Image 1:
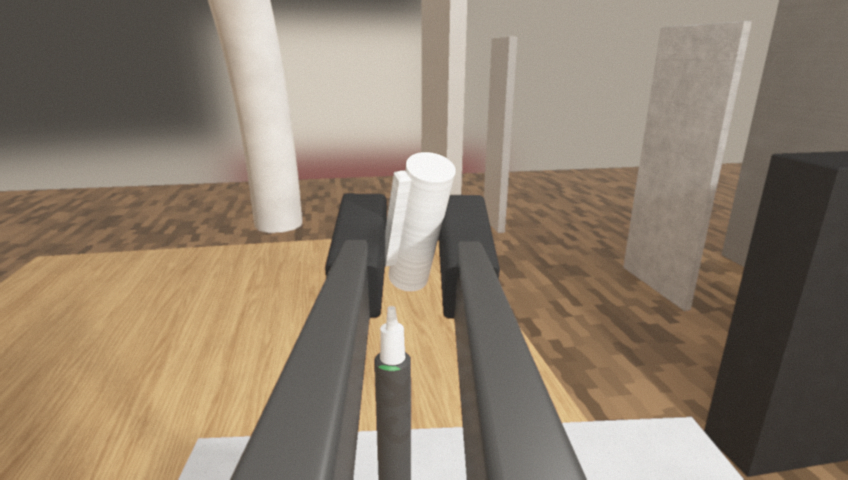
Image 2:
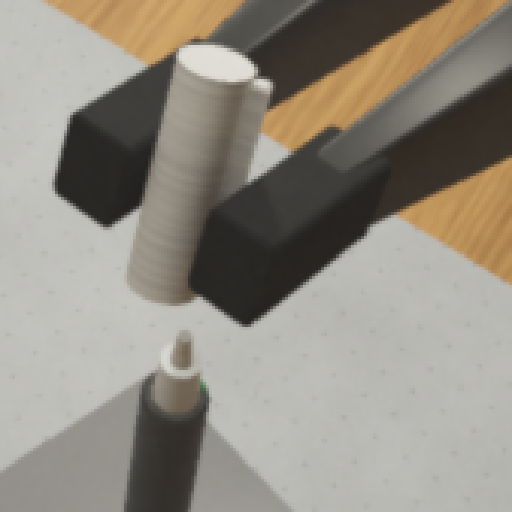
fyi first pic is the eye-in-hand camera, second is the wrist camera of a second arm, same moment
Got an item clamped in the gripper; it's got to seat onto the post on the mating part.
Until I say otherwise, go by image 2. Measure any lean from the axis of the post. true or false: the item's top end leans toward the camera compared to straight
false

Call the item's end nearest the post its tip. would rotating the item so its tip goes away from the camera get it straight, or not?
yes

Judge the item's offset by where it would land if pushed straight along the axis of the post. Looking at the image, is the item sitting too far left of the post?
Yes

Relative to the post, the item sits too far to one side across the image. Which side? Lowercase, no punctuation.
left

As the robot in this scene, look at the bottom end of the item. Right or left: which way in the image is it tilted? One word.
left

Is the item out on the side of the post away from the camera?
Yes
